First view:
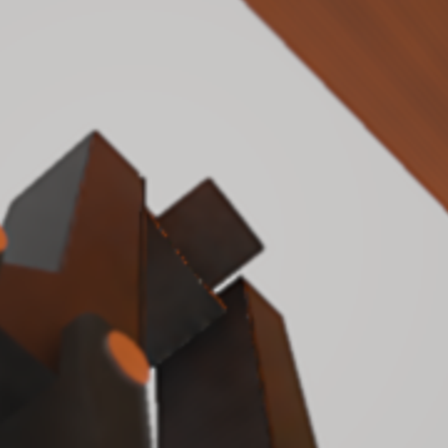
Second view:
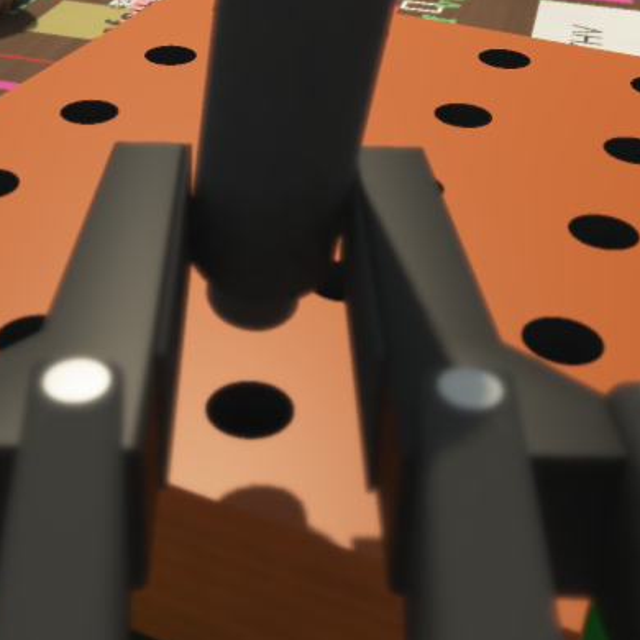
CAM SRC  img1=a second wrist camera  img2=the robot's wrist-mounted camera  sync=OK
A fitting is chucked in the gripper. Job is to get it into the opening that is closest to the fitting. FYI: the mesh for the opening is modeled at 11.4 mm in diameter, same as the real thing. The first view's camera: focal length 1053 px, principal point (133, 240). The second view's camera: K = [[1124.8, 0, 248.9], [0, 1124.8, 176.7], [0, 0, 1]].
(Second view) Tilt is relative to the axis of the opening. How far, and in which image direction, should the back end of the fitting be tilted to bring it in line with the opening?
6° to the left
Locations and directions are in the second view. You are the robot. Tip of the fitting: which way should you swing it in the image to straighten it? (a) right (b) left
a
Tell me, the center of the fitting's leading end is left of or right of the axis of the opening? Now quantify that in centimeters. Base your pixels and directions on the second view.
0.01 cm left
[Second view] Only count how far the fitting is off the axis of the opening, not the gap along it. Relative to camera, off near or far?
Near
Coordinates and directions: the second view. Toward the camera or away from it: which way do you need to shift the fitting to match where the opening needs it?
Away
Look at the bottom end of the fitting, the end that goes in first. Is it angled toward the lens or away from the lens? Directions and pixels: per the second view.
away
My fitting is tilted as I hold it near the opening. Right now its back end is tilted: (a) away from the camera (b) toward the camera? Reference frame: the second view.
b
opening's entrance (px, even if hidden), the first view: (362, 101)
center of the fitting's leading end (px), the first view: (238, 211)
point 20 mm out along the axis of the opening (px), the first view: (227, 209)
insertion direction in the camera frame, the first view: [0.74, -0.60, -0.31]
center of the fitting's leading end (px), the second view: (252, 297)
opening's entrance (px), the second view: (249, 409)
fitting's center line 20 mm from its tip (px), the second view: (274, 168)
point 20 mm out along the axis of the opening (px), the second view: (253, 277)
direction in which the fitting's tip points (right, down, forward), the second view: [-0.12, 0.75, 0.65]
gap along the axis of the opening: 1.87 cm
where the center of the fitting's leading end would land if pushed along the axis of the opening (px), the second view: (248, 421)
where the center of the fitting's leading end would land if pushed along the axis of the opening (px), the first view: (367, 109)
